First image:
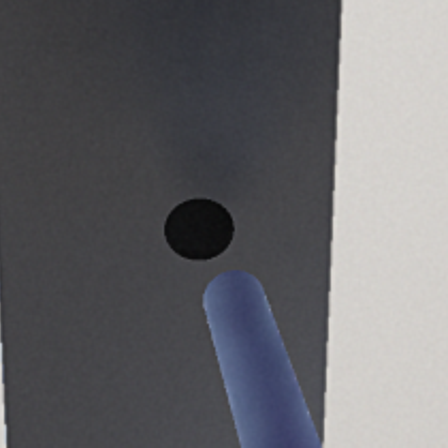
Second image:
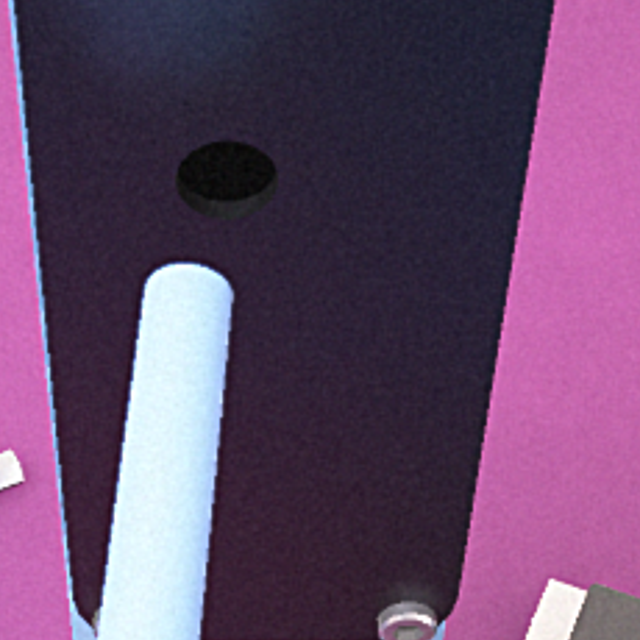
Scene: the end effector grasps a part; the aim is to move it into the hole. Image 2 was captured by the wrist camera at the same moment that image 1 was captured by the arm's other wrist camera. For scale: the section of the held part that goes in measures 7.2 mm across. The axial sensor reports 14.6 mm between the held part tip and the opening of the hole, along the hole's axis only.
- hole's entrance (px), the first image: x=199, y=229
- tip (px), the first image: x=233, y=298
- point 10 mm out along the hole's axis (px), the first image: x=203, y=273
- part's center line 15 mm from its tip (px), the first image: x=257, y=373
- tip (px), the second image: x=188, y=293
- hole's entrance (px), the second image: x=226, y=180
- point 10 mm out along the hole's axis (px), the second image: x=227, y=258
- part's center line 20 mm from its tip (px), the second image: x=165, y=491
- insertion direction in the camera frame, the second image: [0.01, -0.73, 0.68]
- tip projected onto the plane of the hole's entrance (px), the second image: x=189, y=178
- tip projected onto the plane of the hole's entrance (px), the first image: x=224, y=231
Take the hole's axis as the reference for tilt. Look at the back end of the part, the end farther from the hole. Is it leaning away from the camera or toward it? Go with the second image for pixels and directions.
Away
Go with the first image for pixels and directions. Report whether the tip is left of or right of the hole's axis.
right
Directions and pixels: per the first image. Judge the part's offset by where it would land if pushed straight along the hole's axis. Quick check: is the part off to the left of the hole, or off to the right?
It's off to the right.
